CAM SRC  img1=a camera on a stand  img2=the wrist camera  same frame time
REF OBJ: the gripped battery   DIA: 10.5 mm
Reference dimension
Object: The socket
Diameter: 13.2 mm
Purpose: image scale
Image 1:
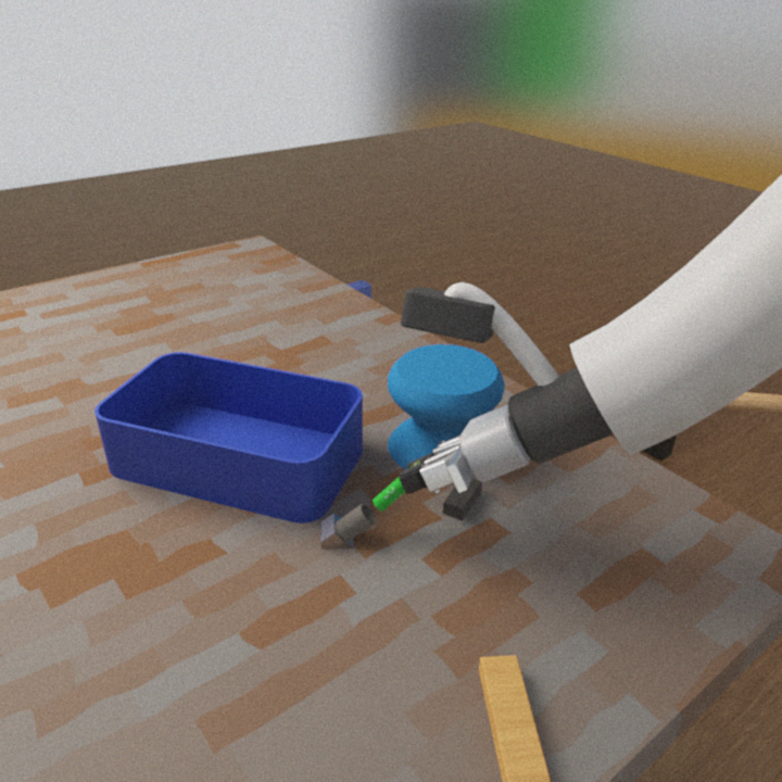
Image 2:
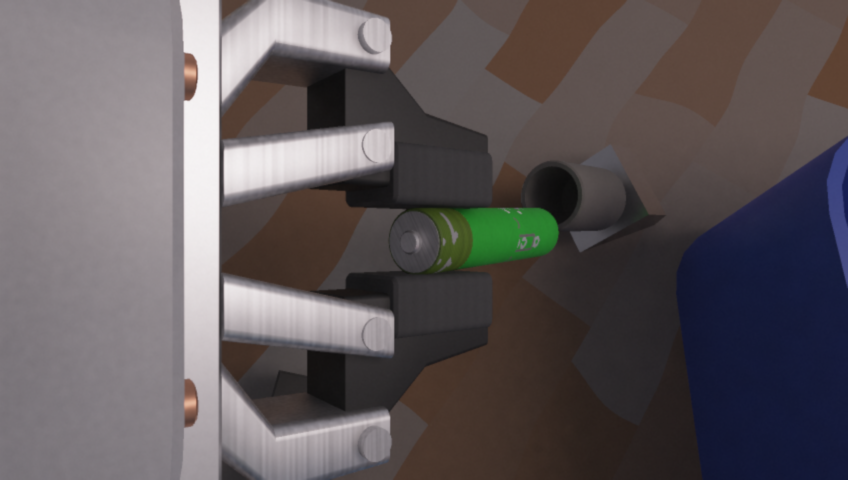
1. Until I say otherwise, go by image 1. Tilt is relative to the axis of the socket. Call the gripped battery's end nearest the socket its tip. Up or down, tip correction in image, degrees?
Up 6°
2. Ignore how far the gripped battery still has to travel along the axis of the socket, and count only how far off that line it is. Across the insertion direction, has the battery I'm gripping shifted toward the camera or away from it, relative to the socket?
It has shifted away from the camera.
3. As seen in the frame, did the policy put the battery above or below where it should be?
Above
